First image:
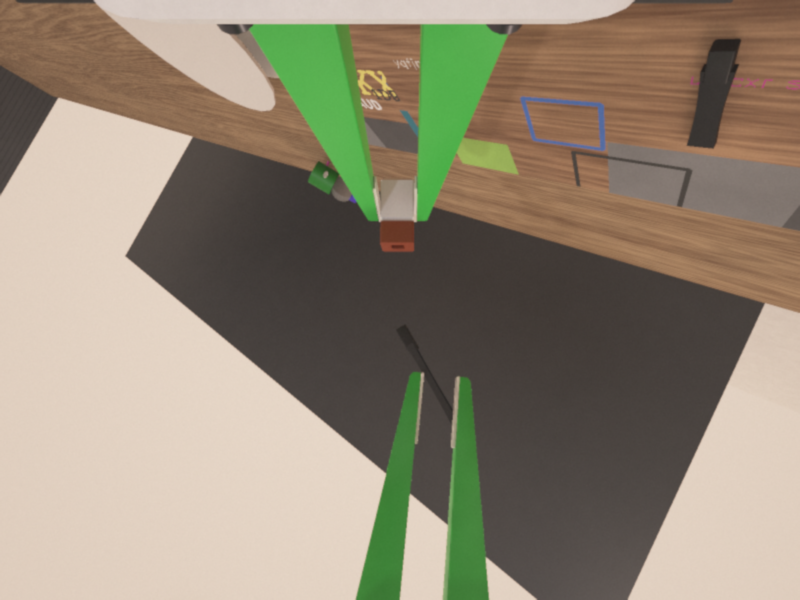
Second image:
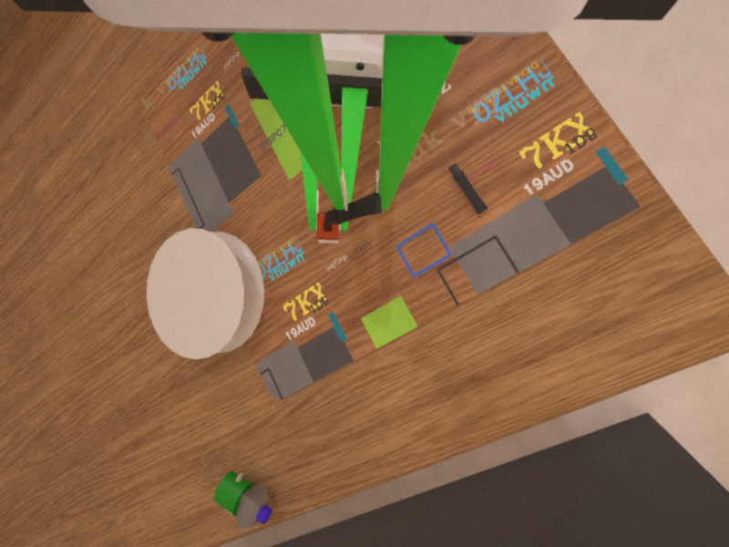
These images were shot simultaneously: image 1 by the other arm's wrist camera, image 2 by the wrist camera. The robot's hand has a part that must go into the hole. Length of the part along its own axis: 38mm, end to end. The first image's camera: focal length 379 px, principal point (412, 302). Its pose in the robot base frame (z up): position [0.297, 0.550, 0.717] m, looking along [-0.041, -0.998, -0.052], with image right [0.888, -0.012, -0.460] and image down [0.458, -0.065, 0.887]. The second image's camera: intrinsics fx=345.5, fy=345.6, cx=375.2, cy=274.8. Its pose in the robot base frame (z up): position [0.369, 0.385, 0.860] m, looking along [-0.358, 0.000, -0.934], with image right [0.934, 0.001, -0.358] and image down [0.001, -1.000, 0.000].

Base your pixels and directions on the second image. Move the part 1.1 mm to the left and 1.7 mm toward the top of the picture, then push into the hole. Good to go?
No. Tilt the part's back end 30° to the left, pivoting on its tip. Roll it 5° clockwise, as seen from its back end. Then make that move, and guide it straight in.
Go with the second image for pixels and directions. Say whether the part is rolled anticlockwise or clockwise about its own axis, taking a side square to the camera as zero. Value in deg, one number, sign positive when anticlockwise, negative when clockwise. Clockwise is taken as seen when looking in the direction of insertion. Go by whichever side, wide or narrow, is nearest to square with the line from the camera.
-18
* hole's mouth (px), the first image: (397, 247)
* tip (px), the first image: (400, 327)
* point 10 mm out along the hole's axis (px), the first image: (397, 273)
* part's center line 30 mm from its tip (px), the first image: (442, 399)
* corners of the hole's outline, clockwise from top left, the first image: (390, 245), (403, 245), (404, 249), (391, 249)
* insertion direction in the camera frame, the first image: [0.00, -1.00, 0.09]
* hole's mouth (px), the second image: (327, 225)
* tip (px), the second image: (328, 218)
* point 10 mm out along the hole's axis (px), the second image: (327, 222)
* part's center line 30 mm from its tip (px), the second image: (365, 206)
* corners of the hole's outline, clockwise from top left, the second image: (323, 219), (332, 219), (332, 231), (323, 231)
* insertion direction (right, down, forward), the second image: [-0.11, 0.02, 0.99]
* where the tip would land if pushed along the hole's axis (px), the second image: (329, 228)
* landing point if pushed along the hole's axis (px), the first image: (400, 248)
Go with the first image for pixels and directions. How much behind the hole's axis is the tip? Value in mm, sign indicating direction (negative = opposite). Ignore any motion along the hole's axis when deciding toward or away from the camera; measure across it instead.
1.6
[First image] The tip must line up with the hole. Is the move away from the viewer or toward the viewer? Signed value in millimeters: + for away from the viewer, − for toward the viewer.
-1.6
